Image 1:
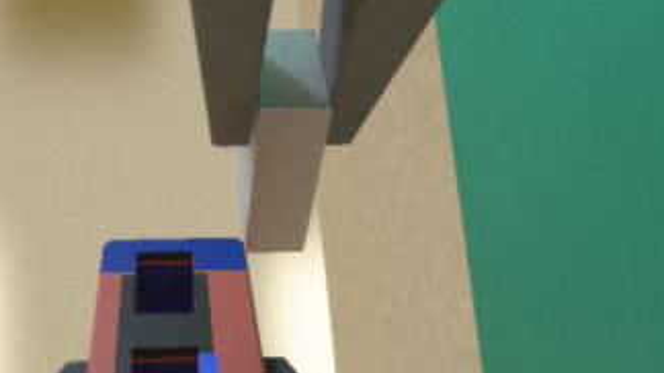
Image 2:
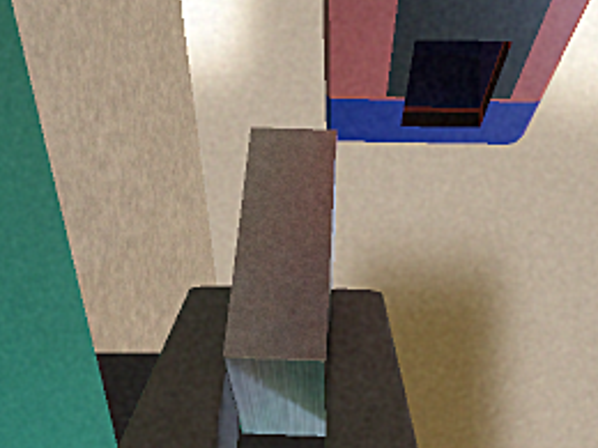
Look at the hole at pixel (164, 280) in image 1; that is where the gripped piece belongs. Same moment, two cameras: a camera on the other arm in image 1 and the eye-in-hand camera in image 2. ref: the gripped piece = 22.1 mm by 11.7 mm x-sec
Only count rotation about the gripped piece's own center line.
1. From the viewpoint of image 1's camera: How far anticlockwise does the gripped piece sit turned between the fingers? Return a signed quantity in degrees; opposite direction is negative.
0
